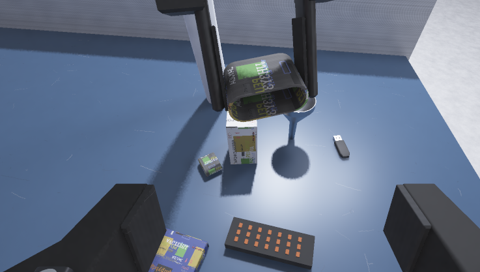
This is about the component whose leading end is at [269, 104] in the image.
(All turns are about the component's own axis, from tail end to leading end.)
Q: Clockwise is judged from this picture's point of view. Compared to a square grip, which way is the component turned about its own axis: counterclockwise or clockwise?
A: counterclockwise
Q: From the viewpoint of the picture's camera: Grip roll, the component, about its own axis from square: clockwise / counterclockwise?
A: counterclockwise
